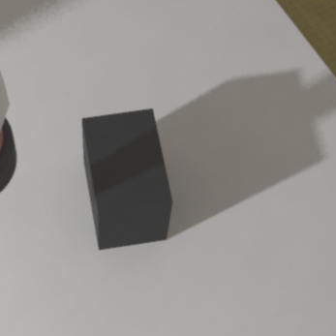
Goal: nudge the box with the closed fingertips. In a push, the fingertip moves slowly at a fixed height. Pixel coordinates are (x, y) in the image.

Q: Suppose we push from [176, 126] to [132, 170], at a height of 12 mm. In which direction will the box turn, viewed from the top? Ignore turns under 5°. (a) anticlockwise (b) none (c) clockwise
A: a
